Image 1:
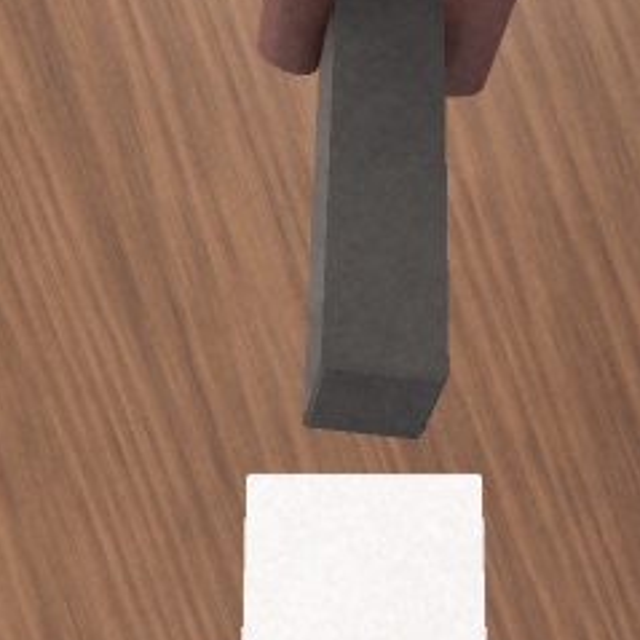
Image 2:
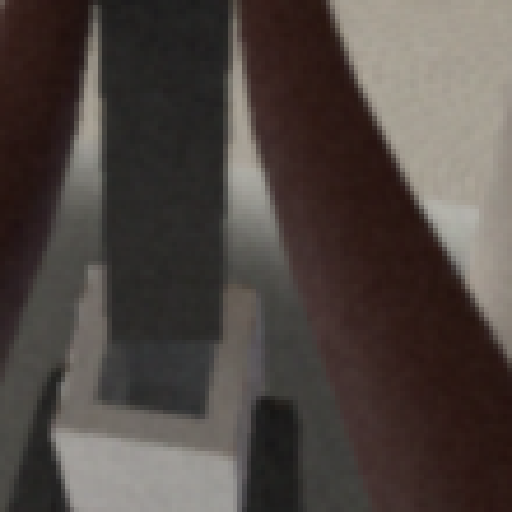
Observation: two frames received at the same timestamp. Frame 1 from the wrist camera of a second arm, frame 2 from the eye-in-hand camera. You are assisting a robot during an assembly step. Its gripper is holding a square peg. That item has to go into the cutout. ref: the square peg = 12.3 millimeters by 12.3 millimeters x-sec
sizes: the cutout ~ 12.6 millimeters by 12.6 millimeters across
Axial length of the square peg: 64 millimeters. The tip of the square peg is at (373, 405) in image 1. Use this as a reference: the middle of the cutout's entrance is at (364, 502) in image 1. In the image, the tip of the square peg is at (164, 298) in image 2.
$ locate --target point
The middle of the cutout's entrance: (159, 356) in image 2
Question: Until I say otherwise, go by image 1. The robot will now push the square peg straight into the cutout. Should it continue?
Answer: Not yet. Tilt the square peg's back end 12° nearer to the camera, pivoting on its tip. Roll it 11° clockwise, as seen from its back end. Move the square peg 0.9 mm to the left and 2.0 mm nearer to the camera. Then guide it straight in.
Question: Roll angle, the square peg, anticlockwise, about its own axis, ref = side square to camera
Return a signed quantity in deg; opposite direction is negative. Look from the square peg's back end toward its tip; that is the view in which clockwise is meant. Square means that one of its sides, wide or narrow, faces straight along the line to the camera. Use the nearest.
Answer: 11
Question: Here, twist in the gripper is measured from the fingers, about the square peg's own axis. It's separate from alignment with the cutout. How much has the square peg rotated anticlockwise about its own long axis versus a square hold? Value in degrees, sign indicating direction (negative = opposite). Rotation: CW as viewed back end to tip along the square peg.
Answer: 0
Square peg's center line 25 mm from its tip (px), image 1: (376, 205)
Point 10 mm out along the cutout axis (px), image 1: (364, 402)
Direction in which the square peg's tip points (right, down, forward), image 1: [-0.02, 0.89, -0.46]
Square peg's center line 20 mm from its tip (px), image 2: (164, 169)
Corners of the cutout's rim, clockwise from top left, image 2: (116, 297), (222, 312), (205, 419), (93, 402)
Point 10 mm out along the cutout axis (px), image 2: (153, 315)
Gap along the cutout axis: 10.4 mm
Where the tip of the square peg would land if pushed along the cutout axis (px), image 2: (169, 341)
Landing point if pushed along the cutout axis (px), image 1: (373, 507)
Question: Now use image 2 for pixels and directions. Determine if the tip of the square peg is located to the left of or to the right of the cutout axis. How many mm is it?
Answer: Right, 1.4 mm
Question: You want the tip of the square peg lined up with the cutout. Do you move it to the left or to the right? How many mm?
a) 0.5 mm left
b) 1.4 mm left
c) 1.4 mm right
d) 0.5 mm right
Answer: b
